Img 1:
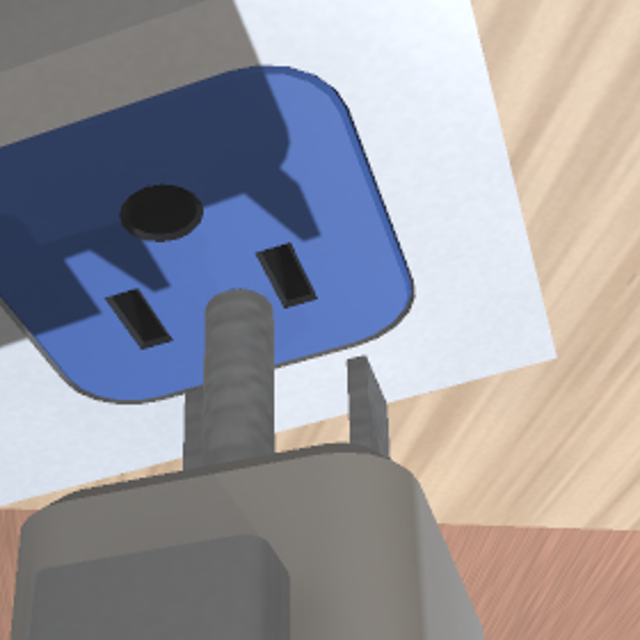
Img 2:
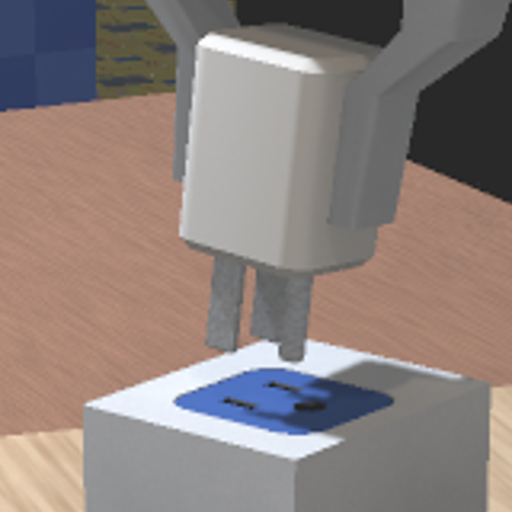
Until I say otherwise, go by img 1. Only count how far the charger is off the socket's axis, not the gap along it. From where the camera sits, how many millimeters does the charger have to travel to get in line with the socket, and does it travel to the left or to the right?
4.9 mm, to the left
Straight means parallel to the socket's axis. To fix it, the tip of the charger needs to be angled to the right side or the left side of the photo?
It needs to be angled to the left side.
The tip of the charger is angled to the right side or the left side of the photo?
It is angled to the right side.
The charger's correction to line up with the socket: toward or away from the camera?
Away
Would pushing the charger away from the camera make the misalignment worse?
No
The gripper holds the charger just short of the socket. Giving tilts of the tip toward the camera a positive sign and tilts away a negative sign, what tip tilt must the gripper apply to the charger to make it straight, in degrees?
+2°
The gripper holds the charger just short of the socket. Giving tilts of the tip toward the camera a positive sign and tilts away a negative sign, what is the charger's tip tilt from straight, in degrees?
-2°
